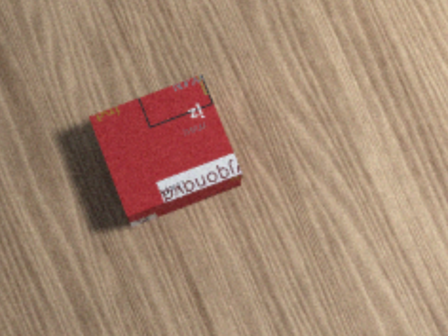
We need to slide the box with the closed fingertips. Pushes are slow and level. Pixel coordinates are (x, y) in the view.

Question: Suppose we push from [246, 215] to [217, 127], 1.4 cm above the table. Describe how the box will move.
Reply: It slides, and turns counterclockwise by about 40° (seen from above).
